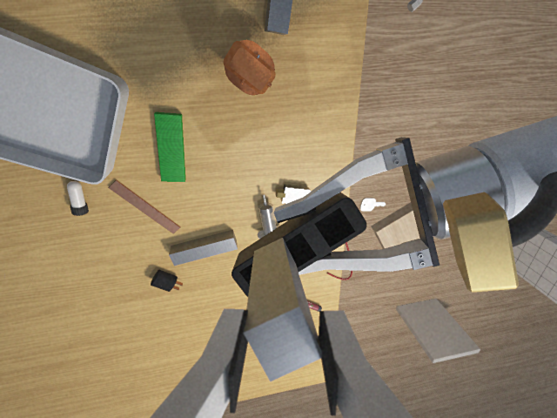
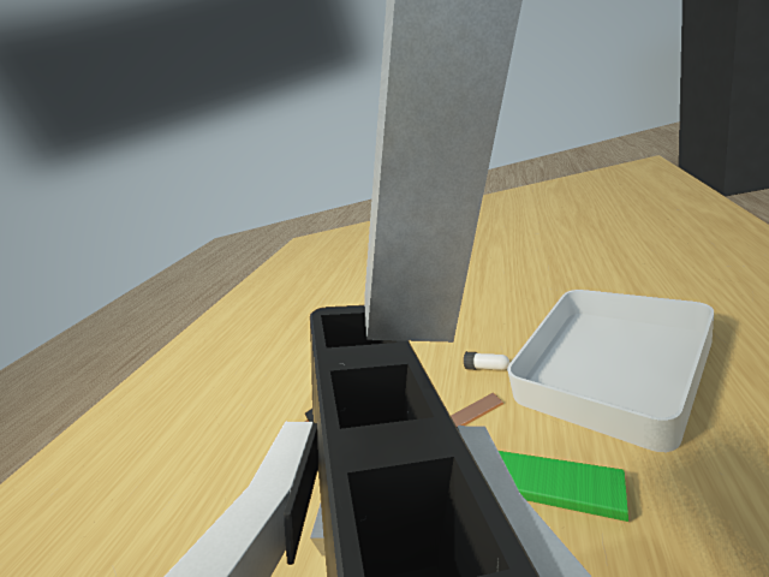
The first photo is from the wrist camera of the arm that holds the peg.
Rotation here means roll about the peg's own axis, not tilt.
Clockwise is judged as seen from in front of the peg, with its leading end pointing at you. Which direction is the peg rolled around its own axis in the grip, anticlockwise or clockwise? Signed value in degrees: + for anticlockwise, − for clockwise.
-25.8
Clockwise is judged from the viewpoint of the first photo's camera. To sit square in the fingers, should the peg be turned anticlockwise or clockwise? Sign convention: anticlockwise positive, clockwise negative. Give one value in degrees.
-25.8
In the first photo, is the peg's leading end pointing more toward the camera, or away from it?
Away
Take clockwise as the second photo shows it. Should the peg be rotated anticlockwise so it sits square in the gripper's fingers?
No
